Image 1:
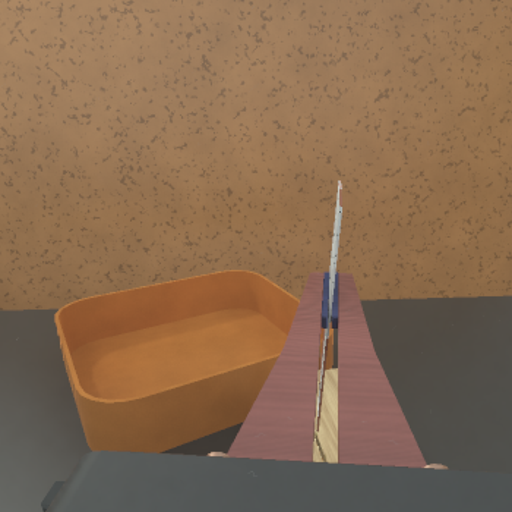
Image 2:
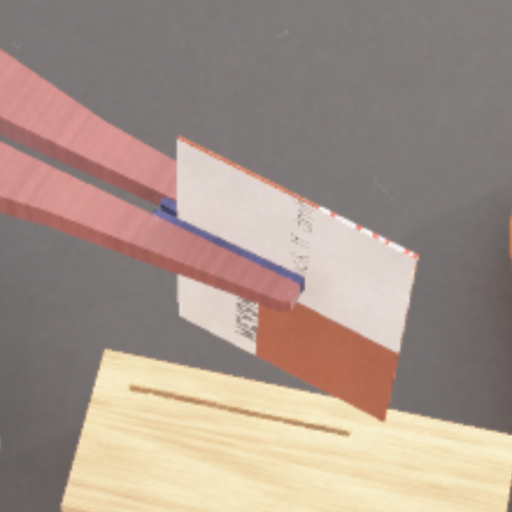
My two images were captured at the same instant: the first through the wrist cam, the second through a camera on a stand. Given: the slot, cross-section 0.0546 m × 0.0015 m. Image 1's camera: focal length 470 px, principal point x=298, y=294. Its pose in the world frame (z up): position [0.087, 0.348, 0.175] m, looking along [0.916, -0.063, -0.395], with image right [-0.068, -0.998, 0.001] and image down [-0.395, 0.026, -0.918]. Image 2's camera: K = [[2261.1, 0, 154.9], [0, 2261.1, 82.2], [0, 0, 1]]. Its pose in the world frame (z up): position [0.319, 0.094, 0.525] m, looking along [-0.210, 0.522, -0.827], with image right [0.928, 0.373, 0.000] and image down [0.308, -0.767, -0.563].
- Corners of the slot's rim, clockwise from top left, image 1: x=307, y=418, x=310, y=418, x=343, y=502, x=339, y=503
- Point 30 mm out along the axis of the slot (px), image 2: x=242, y=352
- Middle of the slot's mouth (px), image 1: x=323, y=455
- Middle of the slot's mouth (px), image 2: x=239, y=410
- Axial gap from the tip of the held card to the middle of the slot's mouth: 27.1 mm
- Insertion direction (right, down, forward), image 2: [0.00, 0.56, 0.83]
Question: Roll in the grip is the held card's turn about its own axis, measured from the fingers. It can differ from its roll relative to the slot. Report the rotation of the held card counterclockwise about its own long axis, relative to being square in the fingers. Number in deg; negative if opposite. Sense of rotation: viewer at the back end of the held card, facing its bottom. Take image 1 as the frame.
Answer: 0
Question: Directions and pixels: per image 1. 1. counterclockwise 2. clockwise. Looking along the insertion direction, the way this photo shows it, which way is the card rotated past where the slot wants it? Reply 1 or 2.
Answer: 2
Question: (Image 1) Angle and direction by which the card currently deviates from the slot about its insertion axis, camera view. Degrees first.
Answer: 17° clockwise
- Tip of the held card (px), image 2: x=280, y=367
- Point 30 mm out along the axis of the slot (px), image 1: x=325, y=398
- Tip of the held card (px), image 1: x=319, y=391
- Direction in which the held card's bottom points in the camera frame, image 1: [-0.07, 0.92, 0.38]
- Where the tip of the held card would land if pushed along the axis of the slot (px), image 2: x=275, y=418
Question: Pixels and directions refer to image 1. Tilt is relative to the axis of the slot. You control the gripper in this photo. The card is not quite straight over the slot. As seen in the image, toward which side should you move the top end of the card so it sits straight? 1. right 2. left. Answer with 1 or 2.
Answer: 2
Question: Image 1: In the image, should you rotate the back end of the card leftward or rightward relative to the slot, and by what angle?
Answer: Leftward, 4°
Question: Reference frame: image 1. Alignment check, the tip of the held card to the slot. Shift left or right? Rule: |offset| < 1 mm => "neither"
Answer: Right
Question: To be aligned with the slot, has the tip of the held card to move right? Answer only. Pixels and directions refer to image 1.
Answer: Yes
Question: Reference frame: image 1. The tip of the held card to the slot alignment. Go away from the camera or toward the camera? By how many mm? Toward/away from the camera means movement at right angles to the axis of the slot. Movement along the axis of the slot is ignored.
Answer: Toward, 8.8 mm
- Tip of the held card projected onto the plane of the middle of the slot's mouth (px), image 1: x=318, y=441
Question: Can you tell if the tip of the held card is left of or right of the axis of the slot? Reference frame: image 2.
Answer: Right
